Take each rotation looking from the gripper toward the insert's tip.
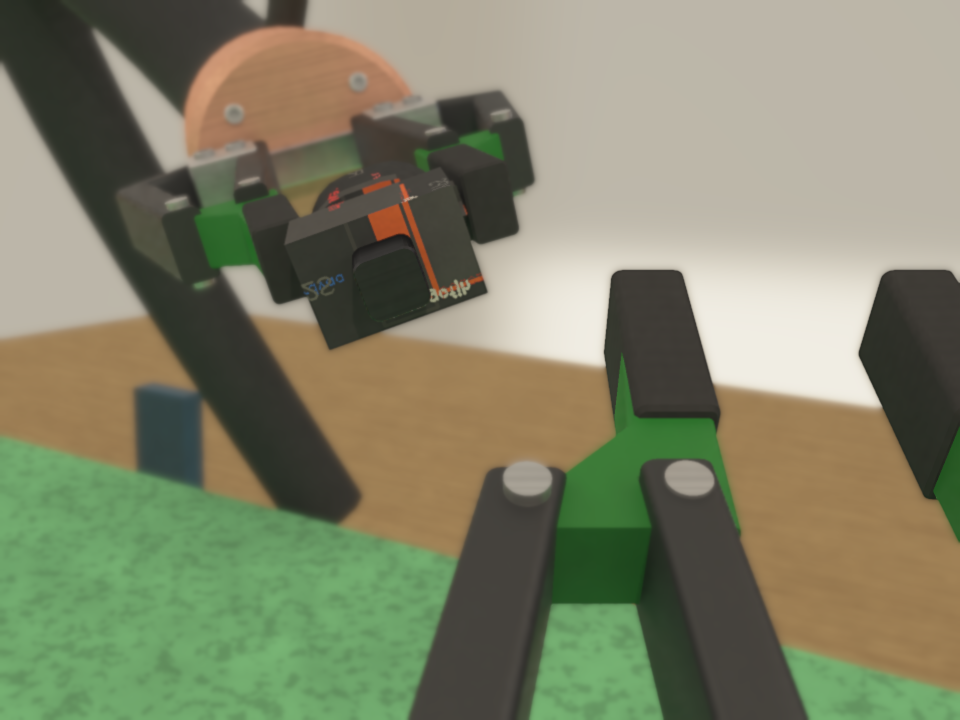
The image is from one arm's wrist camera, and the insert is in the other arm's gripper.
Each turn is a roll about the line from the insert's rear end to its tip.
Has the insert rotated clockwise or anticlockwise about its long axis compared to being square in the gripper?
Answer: clockwise
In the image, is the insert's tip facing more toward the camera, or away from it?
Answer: toward
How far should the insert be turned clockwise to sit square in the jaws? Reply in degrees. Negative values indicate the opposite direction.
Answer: -6
